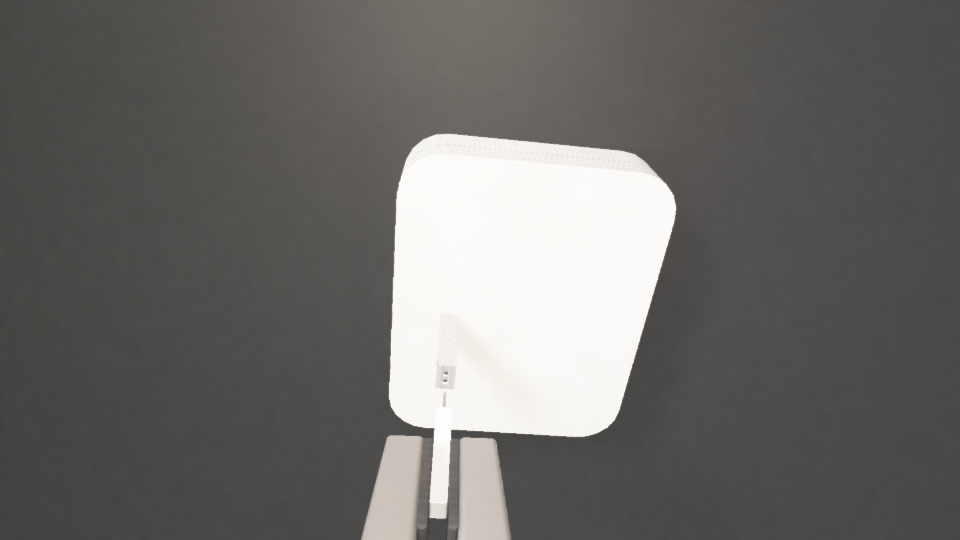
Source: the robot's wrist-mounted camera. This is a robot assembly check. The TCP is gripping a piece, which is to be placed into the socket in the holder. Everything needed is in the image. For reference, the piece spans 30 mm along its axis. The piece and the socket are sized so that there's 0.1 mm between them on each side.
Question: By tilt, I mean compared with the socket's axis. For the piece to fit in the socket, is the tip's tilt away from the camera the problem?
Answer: No
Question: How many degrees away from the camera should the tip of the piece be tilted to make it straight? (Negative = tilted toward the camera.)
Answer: 8°
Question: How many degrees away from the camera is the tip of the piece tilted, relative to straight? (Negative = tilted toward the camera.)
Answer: -8°
